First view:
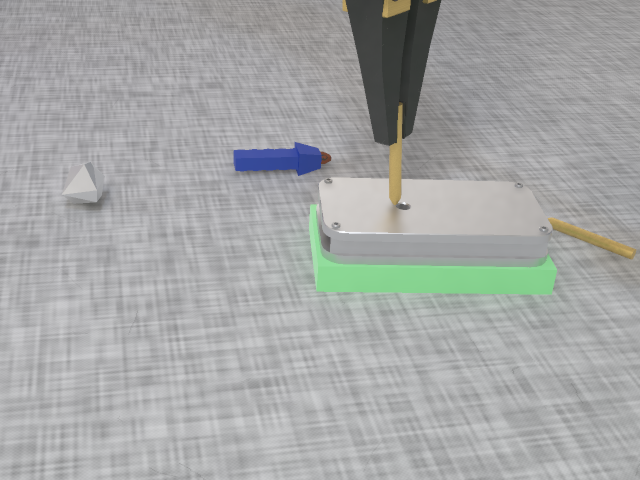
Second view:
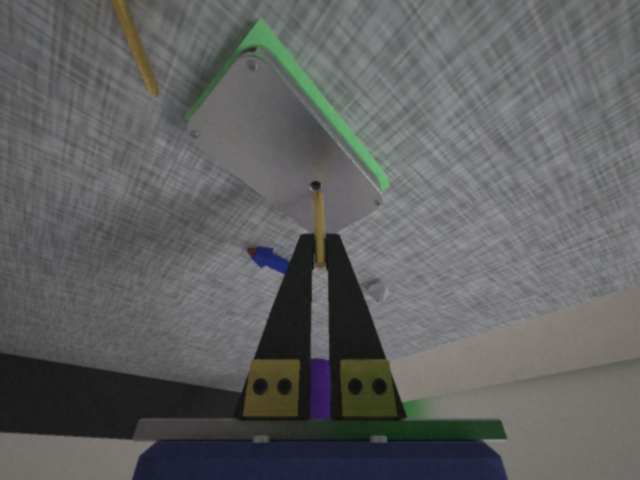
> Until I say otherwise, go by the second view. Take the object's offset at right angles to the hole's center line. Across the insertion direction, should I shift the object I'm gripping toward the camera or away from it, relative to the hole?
I should shift it toward the camera.

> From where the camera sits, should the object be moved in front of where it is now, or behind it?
in front

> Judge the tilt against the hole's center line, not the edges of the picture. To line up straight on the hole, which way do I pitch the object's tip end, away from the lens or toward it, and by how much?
Away from the lens, 5°

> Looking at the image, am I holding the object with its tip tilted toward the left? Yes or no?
Yes

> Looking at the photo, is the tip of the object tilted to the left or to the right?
To the left.

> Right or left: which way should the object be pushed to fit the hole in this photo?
It should be pushed to the left.

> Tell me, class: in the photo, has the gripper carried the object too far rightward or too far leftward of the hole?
It has carried it too far rightward.

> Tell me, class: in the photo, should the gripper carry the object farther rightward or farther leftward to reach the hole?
It should carry it farther leftward.
